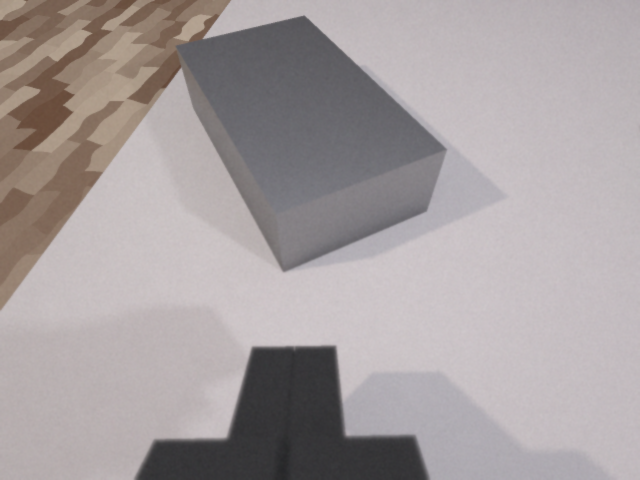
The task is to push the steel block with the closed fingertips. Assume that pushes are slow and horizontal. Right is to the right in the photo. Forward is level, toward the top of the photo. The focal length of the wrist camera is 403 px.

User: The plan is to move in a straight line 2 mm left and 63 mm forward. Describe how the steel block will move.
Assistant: It slides along with almost no turn.
